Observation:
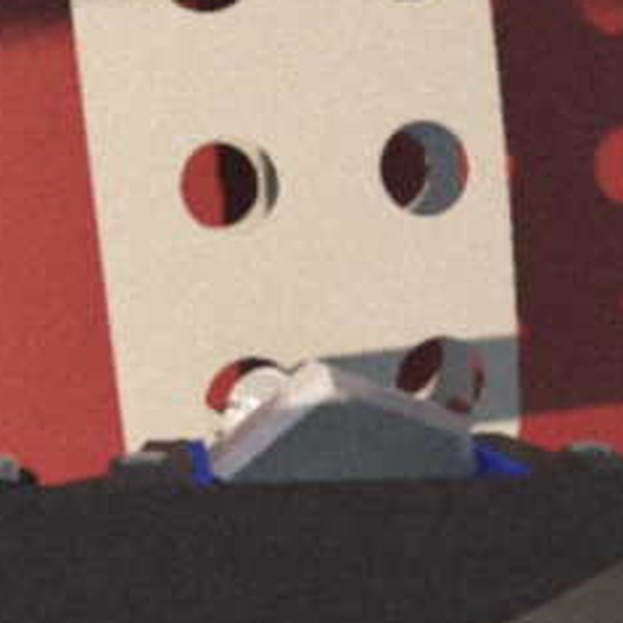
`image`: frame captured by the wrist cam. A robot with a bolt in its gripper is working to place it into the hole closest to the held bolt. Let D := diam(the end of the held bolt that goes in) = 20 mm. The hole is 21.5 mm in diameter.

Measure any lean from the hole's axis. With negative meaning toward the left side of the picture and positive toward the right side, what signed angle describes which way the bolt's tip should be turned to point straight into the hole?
-2°
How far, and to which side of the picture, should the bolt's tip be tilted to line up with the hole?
2° to the left
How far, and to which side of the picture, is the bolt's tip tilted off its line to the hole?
2° to the right
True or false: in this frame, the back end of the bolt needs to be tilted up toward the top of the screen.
False
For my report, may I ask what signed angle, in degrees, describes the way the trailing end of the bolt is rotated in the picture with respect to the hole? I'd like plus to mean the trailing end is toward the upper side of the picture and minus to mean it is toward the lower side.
+6°
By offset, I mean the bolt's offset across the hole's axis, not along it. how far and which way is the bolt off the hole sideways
3 mm right
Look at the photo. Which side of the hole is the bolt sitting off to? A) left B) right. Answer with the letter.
B
